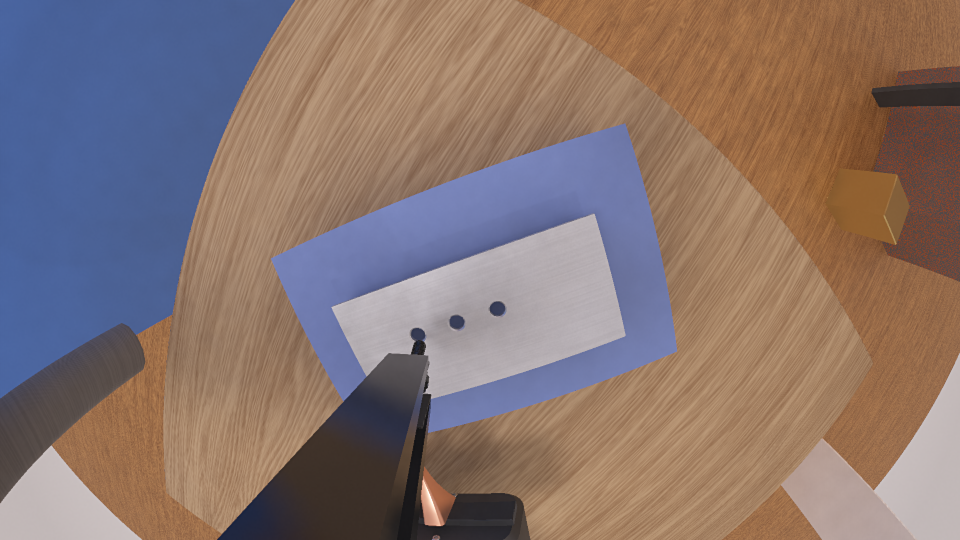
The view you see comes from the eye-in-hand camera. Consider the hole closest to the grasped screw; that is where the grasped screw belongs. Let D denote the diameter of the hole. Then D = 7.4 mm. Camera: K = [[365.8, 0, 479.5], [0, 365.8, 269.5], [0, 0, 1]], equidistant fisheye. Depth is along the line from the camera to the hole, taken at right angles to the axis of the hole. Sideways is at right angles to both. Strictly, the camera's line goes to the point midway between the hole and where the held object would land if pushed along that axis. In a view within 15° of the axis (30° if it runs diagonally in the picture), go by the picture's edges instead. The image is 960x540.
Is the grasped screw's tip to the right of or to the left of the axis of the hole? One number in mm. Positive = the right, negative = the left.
3
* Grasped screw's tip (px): (419, 345)
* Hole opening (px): (417, 335)
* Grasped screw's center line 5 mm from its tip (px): (418, 350)
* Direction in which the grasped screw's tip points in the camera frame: [-0.02, -0.31, 0.95]
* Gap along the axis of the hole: 10 mm
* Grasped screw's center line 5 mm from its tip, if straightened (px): (417, 350)
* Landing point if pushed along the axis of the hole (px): (423, 336)
